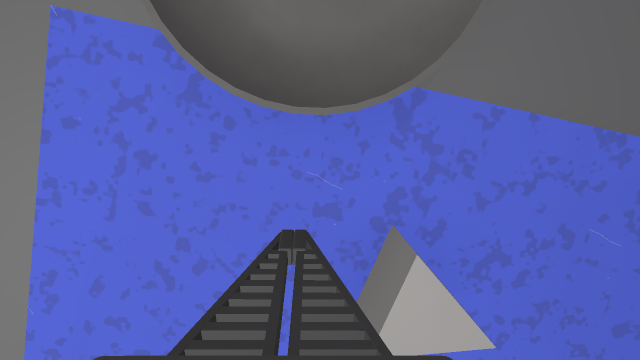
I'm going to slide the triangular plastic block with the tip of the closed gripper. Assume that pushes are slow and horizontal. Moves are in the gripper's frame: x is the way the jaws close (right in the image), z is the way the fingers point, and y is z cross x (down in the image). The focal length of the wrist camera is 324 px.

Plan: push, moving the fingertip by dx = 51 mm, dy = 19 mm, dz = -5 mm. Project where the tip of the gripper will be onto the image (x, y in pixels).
(394, 274)

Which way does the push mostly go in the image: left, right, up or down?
right

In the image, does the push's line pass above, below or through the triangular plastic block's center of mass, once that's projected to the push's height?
Above it

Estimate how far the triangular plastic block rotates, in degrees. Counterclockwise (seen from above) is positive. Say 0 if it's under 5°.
-9

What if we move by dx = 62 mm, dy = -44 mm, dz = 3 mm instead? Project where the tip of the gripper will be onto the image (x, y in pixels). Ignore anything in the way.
(429, 152)

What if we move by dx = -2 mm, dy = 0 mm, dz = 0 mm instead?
(289, 237)
